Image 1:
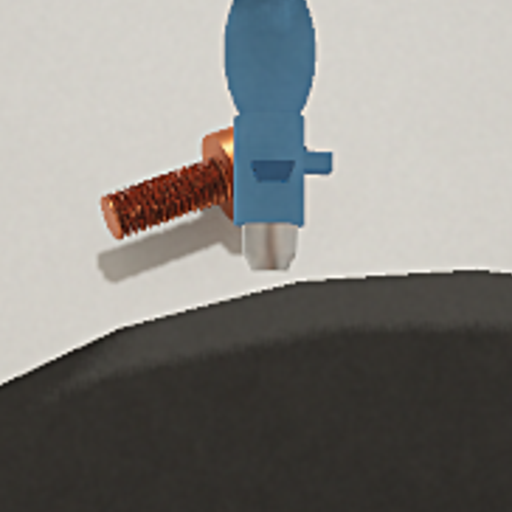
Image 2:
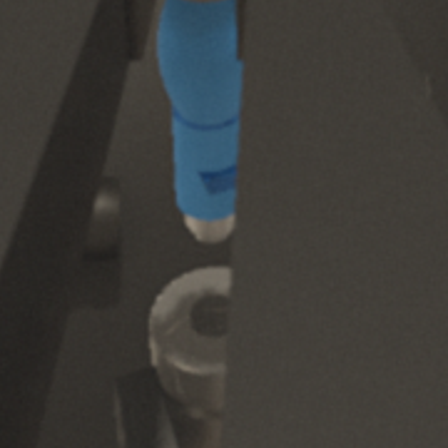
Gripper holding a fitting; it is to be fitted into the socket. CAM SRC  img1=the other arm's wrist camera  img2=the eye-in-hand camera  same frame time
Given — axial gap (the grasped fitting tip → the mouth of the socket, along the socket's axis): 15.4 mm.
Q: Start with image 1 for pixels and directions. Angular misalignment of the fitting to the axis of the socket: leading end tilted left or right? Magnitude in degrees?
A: left, 0.2°
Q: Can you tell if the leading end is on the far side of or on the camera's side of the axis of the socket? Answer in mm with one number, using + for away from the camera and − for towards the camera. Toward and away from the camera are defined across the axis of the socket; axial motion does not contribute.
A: 0.0
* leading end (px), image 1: [269, 271]
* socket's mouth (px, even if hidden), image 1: [269, 390]
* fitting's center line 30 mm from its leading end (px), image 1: [269, 42]
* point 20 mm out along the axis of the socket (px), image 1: [269, 235]
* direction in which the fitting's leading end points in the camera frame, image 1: [0.00, 0.99, 0.15]
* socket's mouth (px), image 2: [214, 315]
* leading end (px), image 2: [212, 230]
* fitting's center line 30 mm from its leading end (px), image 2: [207, 38]
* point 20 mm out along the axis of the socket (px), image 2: [211, 203]
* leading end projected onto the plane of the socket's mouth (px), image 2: [214, 315]
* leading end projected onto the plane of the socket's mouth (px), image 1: [269, 390]
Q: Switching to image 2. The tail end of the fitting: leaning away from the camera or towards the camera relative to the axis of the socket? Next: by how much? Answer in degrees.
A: away, 0.1°
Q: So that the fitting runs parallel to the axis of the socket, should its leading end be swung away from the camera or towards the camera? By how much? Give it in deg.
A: away, 0.1°
